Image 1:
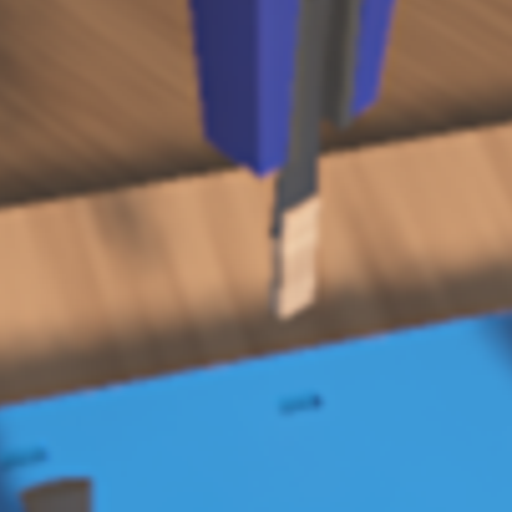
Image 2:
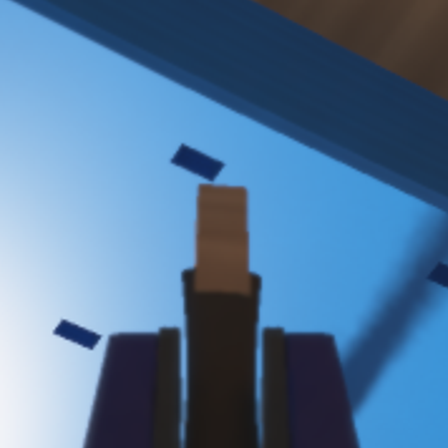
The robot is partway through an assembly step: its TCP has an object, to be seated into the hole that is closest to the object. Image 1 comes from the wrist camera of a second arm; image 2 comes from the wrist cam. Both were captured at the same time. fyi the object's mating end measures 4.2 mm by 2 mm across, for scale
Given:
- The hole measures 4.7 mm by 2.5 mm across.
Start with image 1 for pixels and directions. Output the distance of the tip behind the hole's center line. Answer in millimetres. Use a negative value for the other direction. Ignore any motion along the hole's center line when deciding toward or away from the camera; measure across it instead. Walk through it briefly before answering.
Image 1: tip at (290, 304), hole at (298, 401)
Image 2: tip at (221, 193), hole at (197, 163)
Let g be the gap along the axis, d the offset away from image 1's camera, and s the offset to the right in image 1
s ≈ -1.4 mm
In image 1 it looks 9.9 mm out along the axis: 0.65 g + 0.76 d = 9.9
In image 2 it looks 2.6 mm out along the axis: 0.57 g - 0.56 d + 0.6 s = 2.6
Solving: g = 10.2 mm, d = 4.3 mm
Answer: 4.3

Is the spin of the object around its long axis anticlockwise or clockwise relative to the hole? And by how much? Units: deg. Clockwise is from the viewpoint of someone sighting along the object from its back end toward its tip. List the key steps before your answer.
Across its tip, its midline runs from (275, 313) to (306, 295)
Matched to the hole, that would run from (271, 308) to (310, 300)
So it's rolled about 24° anticlockwise
Answer: Anticlockwise, 24°

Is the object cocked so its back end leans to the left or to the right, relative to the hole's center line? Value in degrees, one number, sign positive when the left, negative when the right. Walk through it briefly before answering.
Tip at (290, 304)
10 mm back along its center line: (294, 232)
If it were straight, that would be at (294, 232)
The difference has a component of 0.0 px to the left
At about 10.12 px/mm, that's 0.0 / 10.12 = 0.0 mm
Its back end leans asin(0.0 / 10) = 0° that way
Answer: 0

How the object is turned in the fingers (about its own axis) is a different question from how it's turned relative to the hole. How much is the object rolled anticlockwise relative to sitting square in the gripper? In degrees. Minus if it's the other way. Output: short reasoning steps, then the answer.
Across its tip, its midline runs from (275, 313) to (306, 295)
Square in the fingers, that would run from (276, 314) to (304, 294)
So it's rolled about 6° clockwise
Answer: -6
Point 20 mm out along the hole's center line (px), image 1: (306, 266)
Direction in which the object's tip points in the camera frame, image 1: [-0.05, 0.53, 0.85]
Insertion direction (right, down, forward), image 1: [-0.05, 0.53, 0.85]
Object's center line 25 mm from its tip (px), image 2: (221, 399)
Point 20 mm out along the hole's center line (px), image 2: (193, 300)
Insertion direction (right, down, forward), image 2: [0.00, -0.41, 0.91]
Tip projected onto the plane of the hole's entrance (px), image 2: (221, 129)
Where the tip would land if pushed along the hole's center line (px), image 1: (287, 371)
